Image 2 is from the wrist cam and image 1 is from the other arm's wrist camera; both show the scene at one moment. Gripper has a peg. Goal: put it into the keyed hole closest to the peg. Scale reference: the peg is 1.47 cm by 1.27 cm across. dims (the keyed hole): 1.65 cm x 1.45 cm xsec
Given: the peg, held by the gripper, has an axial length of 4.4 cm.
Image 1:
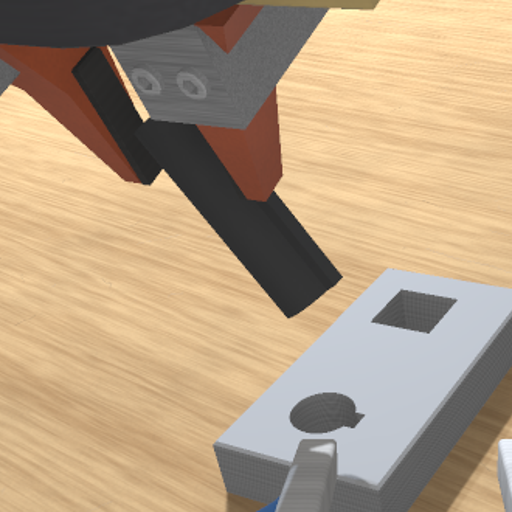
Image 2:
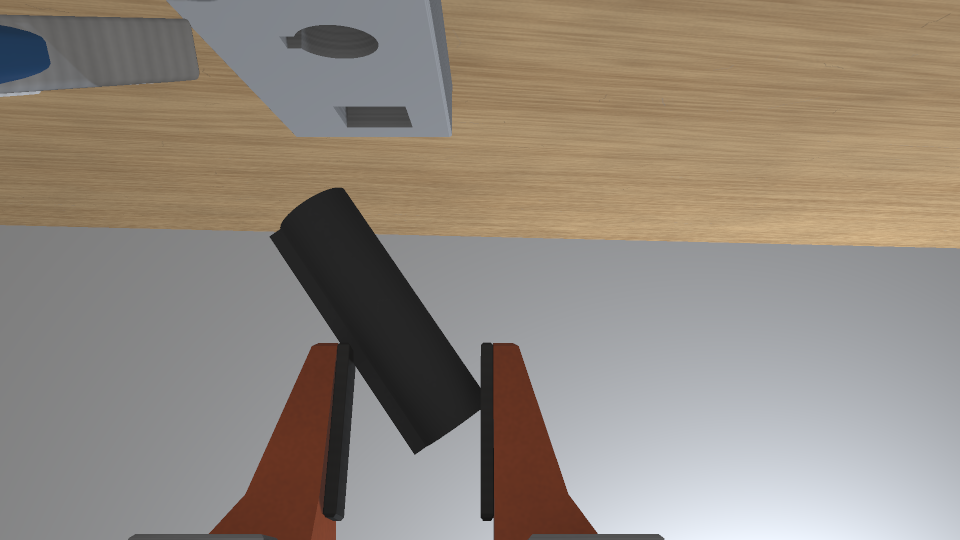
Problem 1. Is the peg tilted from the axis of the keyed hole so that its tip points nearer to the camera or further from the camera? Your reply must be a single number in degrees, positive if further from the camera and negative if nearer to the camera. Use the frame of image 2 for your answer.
11
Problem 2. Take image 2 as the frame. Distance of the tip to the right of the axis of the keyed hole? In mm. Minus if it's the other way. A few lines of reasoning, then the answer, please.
Tip at (313, 210), keyed hole at (336, 42)
Gap along the axis ≈ 29.5 mm
Pushed straight in, it lands at (316, 42)
Its miss has a component of 19.8 px to the left
Scale that way ≈ 5.91 px/mm
Offset = 19.8 / 5.91 = 3.4 mm
Answer: -3.4
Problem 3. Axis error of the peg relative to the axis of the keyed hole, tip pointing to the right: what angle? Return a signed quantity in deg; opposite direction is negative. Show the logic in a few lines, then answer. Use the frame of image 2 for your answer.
Tip at (313, 210)
30 mm back along its center line: (411, 355)
If it were straight, that would be at (309, 388)
The difference has a component of 100.4 px to the right
At about 6.1 px/mm, that's 100.4 / 6.1 = 16.5 mm
Its tail end leans asin(16.5 / 30) = 33° that way, so its tip points to the left
Answer: -33
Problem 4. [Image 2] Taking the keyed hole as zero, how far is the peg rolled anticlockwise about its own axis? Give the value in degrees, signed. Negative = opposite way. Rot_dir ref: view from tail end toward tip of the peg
2
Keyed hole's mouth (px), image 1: (322, 412)
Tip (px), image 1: (312, 297)
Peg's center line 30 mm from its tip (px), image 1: (210, 172)
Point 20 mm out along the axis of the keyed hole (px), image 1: (306, 334)
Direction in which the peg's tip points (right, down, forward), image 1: [0.60, 0.74, 0.29]
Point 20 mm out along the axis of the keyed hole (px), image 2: (334, 155)
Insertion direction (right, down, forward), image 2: [0.00, -1.00, 0.09]
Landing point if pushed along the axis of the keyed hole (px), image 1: (335, 416)
